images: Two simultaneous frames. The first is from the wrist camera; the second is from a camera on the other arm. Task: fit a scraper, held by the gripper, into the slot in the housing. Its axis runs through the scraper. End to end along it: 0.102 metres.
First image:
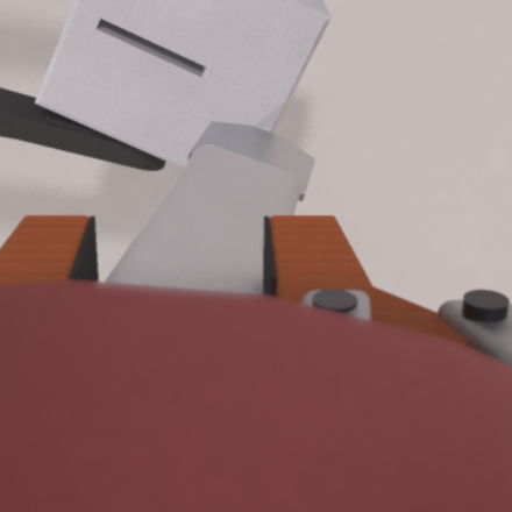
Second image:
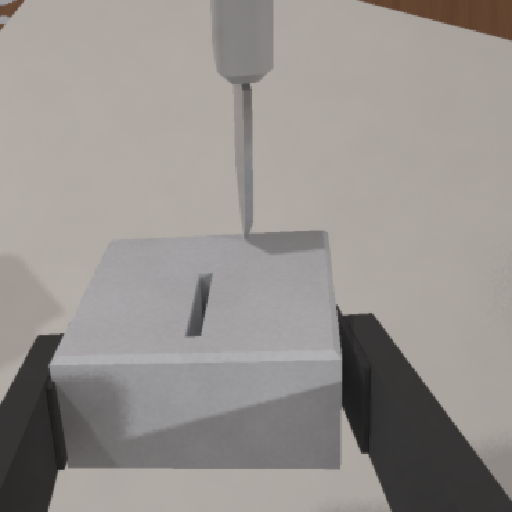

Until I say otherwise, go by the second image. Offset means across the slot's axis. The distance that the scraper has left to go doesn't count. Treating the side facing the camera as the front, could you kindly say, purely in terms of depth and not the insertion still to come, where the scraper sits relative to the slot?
Behind it

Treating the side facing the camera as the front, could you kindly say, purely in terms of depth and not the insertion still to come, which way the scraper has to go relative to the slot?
Toward the front

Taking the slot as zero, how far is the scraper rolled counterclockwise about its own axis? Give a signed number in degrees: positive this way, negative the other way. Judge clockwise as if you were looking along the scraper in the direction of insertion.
7

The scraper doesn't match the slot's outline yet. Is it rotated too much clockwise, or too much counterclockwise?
It's rotated too much counterclockwise.

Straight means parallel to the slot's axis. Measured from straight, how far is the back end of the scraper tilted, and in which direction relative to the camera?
9°, toward the camera

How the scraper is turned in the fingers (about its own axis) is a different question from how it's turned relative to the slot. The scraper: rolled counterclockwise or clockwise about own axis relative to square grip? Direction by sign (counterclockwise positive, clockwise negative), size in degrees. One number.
-18

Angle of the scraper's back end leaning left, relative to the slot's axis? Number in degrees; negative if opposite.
-1
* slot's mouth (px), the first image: (151, 48)
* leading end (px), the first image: (267, 132)
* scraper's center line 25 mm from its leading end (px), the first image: (250, 168)
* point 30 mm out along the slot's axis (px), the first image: (138, 86)
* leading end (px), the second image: (244, 230)
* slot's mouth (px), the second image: (199, 302)
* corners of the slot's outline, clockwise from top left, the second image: (199, 273), (213, 272), (200, 336), (184, 336)
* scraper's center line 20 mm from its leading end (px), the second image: (242, 127)
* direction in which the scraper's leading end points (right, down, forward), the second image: [0.10, 0.78, 0.62]
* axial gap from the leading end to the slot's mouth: 0.9 mm
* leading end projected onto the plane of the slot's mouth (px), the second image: (244, 234)
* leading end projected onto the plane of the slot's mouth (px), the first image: (267, 131)

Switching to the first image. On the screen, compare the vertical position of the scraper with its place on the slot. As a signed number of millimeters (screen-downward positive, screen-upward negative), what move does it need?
-17.3 mm

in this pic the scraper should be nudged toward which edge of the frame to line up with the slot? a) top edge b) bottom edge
a
